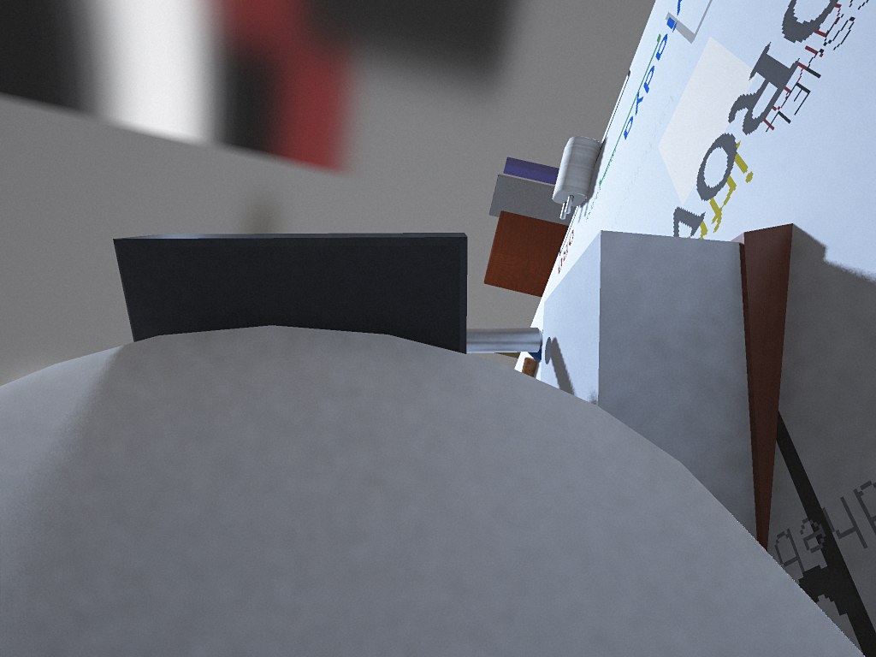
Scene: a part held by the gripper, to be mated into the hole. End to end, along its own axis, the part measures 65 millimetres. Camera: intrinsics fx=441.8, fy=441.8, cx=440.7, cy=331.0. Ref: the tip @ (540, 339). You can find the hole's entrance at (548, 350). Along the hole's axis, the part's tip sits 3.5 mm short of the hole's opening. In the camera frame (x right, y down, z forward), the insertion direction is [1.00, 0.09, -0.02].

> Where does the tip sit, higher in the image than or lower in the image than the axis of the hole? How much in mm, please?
Higher, 3.8 mm

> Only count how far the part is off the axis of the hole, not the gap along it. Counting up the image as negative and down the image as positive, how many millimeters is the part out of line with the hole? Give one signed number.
-3.8 mm

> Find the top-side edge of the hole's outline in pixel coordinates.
(549, 337)

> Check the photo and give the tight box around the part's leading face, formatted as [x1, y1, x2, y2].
[538, 330, 542, 348]

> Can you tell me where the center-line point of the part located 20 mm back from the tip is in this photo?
(483, 340)

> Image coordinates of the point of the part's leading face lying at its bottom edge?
(540, 348)

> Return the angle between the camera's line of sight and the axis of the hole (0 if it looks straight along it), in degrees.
77.5°

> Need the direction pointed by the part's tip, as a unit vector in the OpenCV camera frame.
[1.00, -0.02, 0.03]

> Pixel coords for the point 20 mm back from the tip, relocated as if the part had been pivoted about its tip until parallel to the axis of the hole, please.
(483, 334)

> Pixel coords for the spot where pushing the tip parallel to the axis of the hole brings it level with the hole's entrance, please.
(550, 340)
